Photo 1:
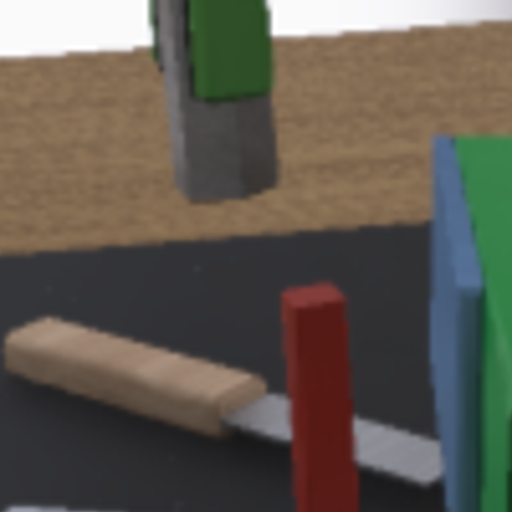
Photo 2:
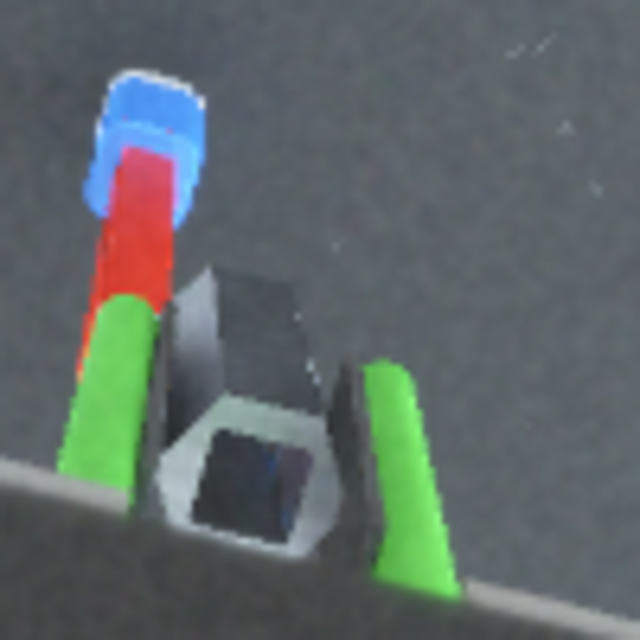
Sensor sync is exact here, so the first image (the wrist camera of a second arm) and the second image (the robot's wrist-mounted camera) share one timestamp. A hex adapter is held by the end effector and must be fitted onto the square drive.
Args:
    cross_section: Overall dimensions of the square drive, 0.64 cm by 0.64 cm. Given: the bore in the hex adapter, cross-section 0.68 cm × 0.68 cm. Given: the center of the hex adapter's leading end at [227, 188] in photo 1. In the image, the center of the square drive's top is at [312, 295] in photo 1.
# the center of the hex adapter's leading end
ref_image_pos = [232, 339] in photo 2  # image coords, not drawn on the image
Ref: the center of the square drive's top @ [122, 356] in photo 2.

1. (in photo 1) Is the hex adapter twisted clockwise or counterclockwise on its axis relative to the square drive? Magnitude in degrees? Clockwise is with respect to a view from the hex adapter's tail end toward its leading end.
Counterclockwise, 2 degrees

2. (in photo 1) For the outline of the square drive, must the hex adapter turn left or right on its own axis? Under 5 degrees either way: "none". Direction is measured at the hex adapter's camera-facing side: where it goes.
none

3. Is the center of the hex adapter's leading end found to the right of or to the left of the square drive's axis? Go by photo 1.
Left

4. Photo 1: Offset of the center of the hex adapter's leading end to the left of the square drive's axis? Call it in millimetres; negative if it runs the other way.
9.2

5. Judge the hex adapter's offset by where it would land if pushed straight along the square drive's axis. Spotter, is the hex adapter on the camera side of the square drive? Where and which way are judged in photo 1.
No

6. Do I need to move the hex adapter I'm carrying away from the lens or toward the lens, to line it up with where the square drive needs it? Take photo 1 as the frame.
I need to move it toward the lens.

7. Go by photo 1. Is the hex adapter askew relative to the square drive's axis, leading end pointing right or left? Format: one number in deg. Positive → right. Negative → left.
1

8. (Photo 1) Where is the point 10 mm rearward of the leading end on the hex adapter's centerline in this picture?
[219, 107]

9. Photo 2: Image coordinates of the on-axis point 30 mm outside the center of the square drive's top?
[108, 476]

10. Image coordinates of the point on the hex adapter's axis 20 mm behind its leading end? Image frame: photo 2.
[242, 416]

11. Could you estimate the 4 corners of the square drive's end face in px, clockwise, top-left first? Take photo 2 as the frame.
[96, 310], [169, 332], [147, 400], [75, 379]

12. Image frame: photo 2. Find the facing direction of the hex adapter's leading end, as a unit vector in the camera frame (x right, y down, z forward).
[-0.05, -0.22, 0.97]

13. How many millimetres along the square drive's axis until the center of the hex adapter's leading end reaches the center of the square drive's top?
12.6 mm

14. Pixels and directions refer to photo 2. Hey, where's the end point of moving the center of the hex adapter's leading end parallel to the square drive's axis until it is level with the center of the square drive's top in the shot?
[230, 297]

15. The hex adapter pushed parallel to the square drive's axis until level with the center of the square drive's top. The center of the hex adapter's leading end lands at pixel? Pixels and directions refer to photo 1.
[235, 287]
